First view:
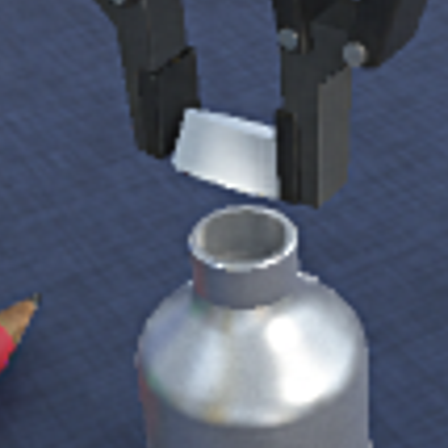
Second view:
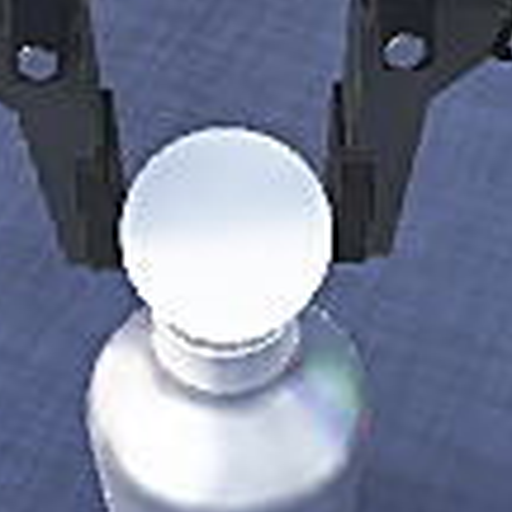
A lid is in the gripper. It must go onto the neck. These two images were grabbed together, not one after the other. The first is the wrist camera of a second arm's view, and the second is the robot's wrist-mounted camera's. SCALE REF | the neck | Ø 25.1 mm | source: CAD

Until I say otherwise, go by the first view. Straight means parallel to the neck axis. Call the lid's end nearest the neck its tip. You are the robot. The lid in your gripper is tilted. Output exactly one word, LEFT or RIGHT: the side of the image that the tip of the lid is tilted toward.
LEFT

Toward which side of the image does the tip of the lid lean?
Left

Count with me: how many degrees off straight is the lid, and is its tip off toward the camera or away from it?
26 degrees, toward the camera.
